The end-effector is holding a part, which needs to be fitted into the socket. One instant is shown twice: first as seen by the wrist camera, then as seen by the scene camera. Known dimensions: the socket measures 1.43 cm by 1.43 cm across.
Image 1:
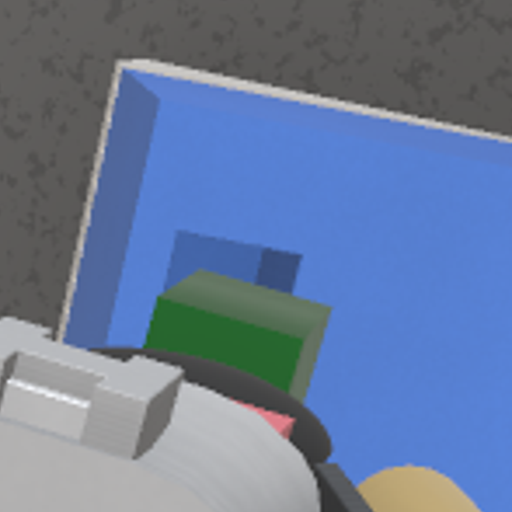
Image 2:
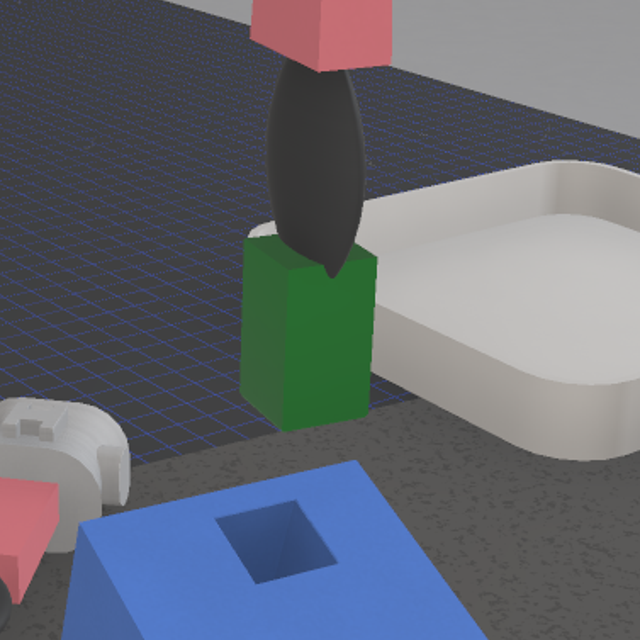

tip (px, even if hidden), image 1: (248, 351)
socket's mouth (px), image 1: (225, 305)
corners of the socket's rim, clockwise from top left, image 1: (178, 232), (301, 255), (272, 376), (150, 353)
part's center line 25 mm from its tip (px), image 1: (208, 390)
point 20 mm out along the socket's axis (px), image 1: (255, 342)
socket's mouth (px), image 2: (276, 540)
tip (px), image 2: (302, 407)
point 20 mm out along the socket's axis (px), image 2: (300, 444)
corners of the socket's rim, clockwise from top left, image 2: (214, 518), (295, 499), (338, 562), (256, 583)
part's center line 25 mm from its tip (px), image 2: (310, 243)
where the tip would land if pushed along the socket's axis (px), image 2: (271, 532)
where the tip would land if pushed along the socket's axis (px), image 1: (210, 301)
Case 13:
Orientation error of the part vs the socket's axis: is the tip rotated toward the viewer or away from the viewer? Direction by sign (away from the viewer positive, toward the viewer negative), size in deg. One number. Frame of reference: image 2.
-15
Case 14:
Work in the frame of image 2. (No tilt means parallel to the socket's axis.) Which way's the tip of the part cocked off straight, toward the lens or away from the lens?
Toward
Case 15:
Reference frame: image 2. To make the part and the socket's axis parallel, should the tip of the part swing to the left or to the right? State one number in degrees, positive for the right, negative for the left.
-11
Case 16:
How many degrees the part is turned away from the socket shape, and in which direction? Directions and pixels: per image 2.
3° clockwise
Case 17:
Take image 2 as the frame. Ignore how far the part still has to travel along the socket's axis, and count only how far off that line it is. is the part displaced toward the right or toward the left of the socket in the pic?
toward the left
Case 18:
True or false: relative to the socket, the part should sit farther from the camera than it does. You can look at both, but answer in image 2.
False
